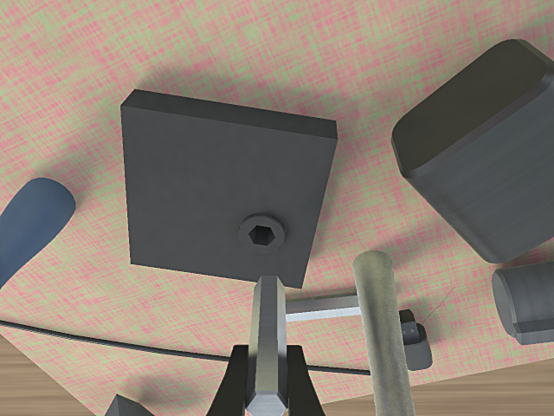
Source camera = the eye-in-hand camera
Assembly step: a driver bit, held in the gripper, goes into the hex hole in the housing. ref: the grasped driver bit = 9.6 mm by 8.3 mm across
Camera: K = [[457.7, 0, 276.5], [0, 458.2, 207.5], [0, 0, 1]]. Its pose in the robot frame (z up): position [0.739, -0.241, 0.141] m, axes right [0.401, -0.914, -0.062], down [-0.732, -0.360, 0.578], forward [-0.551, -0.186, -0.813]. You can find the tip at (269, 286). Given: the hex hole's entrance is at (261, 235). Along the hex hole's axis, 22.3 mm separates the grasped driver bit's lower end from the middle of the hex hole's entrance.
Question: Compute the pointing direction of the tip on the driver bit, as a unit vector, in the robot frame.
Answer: [-0.27, -0.05, -0.96]
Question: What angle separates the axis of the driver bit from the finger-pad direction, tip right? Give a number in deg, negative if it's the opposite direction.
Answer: 0
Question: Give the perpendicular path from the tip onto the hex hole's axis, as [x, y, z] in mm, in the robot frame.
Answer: [0.3, 4.8, 0.0]
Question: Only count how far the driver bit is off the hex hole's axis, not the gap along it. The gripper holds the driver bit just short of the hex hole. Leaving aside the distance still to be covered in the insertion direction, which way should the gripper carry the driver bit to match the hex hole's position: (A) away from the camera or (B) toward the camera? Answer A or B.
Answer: B
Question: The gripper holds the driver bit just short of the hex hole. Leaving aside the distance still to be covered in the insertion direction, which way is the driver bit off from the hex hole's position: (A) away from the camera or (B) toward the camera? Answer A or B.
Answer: A
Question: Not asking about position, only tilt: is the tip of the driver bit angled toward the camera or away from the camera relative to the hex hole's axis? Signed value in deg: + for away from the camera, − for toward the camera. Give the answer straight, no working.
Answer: 16
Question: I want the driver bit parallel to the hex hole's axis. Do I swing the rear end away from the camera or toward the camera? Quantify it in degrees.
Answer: 16° away
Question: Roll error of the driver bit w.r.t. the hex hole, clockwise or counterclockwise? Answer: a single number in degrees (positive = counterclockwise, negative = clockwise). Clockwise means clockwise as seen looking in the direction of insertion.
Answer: 8
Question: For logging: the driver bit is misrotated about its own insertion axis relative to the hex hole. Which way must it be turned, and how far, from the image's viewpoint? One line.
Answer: clockwise 8 degrees
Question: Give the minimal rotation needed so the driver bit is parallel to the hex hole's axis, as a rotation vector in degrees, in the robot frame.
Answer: [3, -16, 0]
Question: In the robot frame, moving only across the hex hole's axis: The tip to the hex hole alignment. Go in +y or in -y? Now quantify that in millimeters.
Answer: 4.8 mm +y
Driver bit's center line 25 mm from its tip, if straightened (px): (262, 353)
